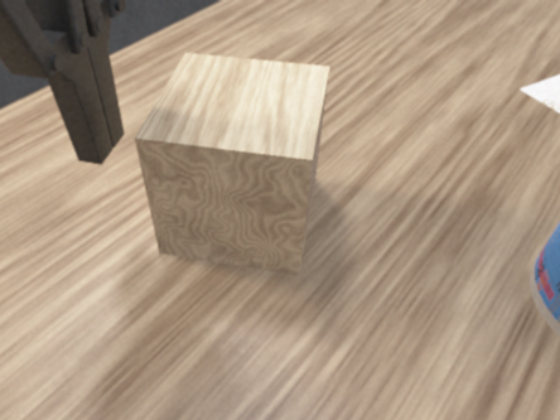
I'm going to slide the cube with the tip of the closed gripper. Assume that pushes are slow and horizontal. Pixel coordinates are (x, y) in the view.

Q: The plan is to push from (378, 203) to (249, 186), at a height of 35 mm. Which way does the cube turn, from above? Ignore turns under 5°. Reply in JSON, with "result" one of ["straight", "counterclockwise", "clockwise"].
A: {"result": "clockwise"}

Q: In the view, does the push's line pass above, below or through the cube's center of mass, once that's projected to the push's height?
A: Below it

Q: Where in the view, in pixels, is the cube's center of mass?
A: (241, 162)
